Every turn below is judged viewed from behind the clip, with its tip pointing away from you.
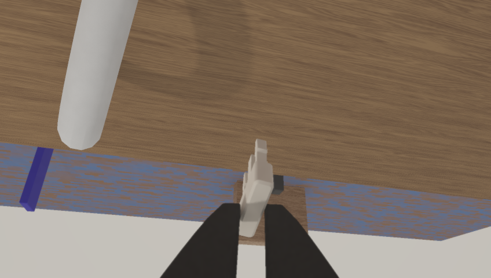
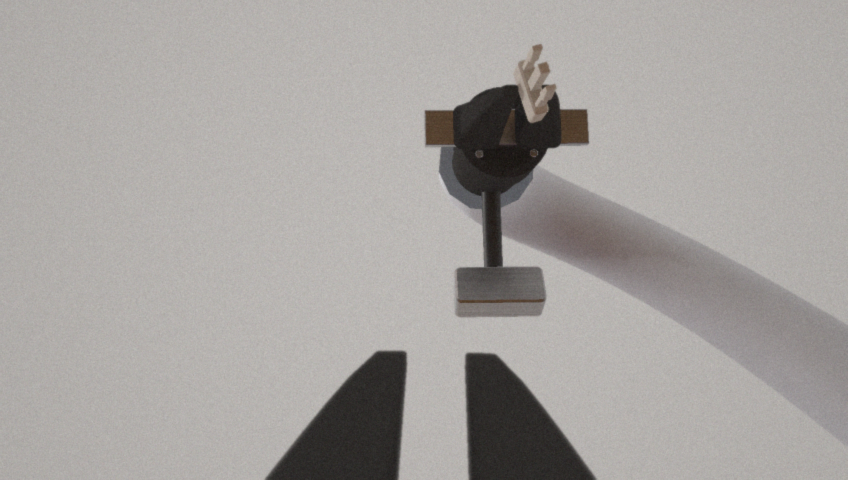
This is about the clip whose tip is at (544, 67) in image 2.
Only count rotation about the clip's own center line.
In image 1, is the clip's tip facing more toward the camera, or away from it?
Away

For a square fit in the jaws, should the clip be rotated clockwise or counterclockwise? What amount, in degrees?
Counterclockwise, 16°
